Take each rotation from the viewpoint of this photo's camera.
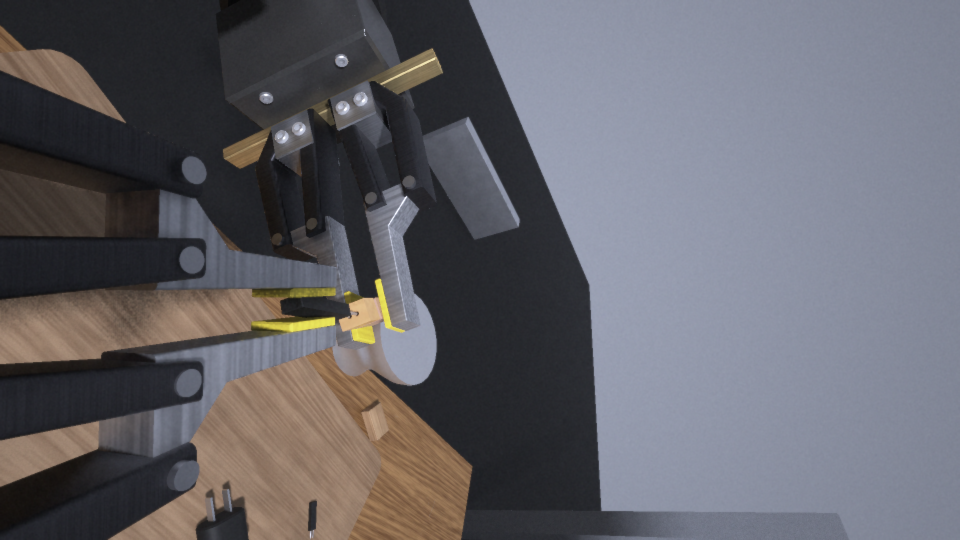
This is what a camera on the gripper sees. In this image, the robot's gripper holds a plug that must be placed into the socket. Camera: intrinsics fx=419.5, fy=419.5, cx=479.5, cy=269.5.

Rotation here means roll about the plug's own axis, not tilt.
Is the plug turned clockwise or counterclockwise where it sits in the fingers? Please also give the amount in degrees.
Counterclockwise, 18°
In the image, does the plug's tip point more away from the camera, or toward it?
Away
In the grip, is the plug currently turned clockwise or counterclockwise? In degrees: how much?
Counterclockwise, 18°
